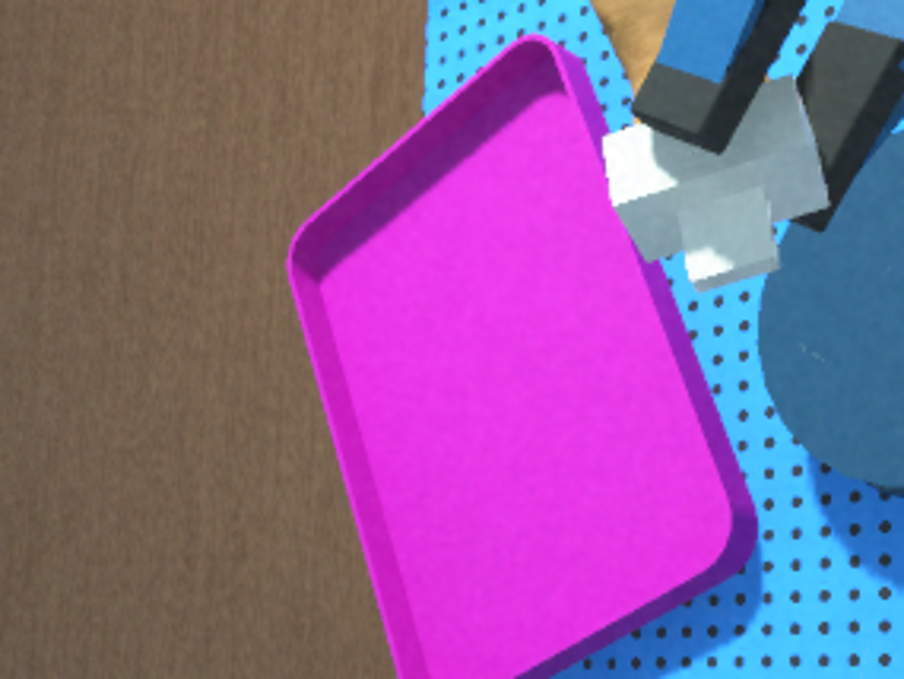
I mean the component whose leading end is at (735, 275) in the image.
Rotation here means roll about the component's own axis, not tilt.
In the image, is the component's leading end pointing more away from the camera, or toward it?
Toward

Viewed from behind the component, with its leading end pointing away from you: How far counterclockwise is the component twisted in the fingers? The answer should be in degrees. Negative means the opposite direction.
19

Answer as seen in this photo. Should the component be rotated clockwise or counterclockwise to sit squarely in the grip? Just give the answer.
Counterclockwise

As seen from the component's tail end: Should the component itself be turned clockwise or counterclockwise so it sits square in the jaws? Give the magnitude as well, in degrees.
19° clockwise
